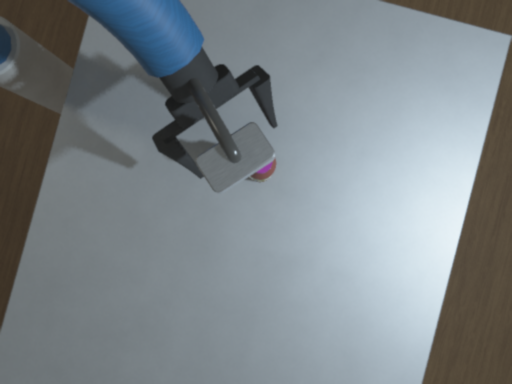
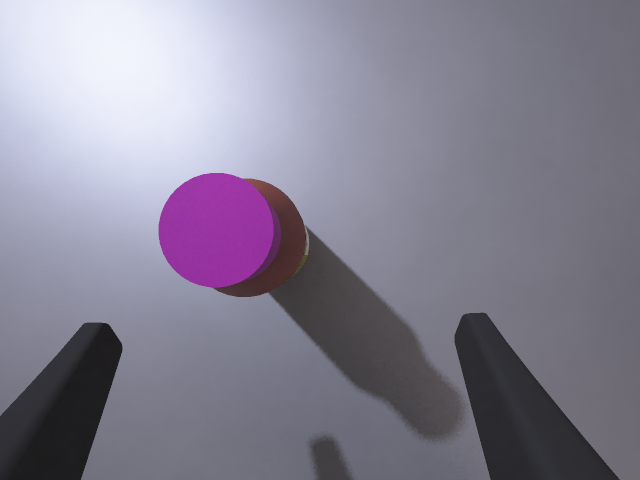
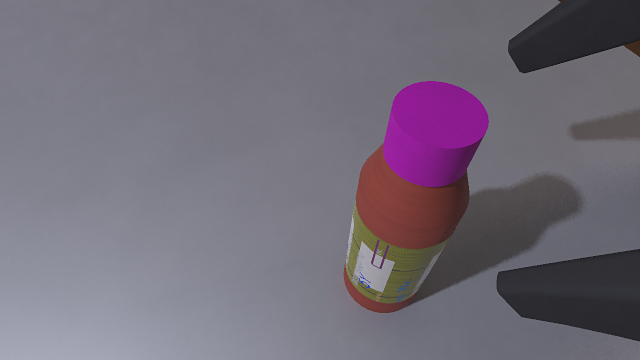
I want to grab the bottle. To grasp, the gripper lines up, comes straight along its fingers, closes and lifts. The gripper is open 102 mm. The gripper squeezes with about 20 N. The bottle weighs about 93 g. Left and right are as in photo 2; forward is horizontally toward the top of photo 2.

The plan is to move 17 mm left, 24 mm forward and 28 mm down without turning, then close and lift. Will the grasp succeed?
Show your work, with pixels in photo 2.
Open fingertips: (110, 254) and (383, 248)
Their height above the table: 70 mm
Way in: clear.
The fingers overlap it by 25 mm from their tips.
Width at the pads: 39 mm
Once gripped, the pads press on it about 5° from head-on.
Weight: about 93 g
Center of mass: (259, 241)
The pads can hold that.
Answer: Yes
